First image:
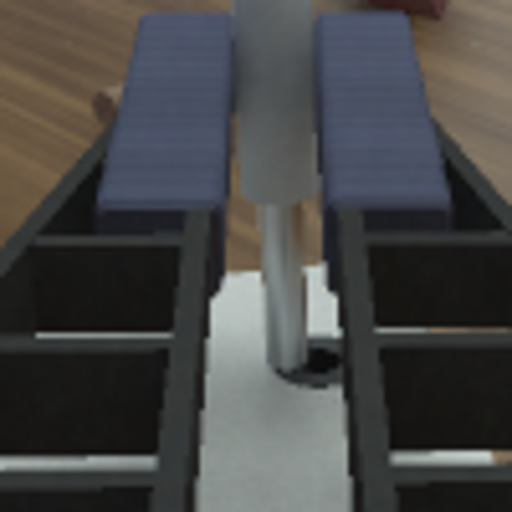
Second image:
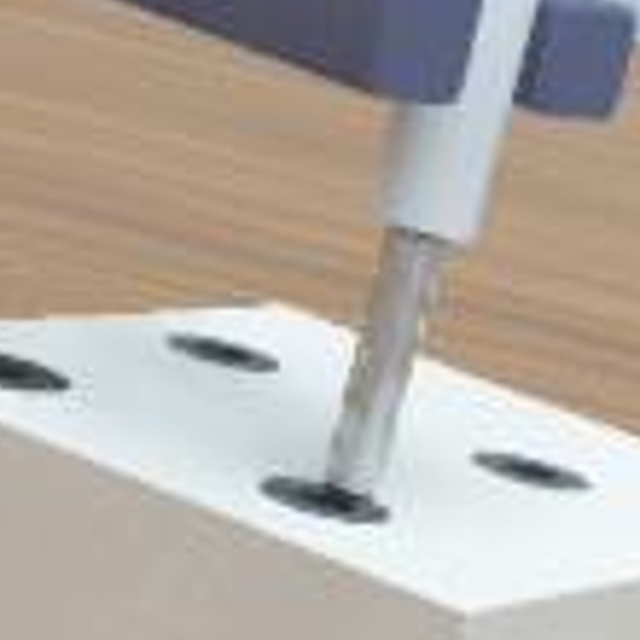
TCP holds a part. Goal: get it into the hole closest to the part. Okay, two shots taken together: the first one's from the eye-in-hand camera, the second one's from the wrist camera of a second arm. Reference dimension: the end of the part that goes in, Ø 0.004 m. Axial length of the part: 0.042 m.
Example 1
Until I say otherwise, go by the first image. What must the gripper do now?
Swing the part's rear end 2.4 degrees right, pivoting on its bottom. Shift the part 2.9 mm right and 0.8 mm away from the camera. Then push it straight in.
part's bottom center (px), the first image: (287, 364)
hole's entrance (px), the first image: (319, 361)
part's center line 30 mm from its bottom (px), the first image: (274, 63)
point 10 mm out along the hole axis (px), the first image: (320, 265)
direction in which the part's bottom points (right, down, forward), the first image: [0.03, 0.95, 0.30]
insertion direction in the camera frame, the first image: [-0.02, 0.96, 0.30]
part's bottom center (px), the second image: (348, 493)
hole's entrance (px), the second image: (324, 501)
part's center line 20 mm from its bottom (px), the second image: (428, 193)
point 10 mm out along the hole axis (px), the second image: (360, 351)
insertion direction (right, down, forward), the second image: [-0.23, 0.89, 0.40]
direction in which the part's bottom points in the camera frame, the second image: [-0.26, 0.90, 0.36]
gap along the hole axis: 0.2 mm
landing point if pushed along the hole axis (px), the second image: (347, 496)
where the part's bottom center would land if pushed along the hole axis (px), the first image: (287, 366)
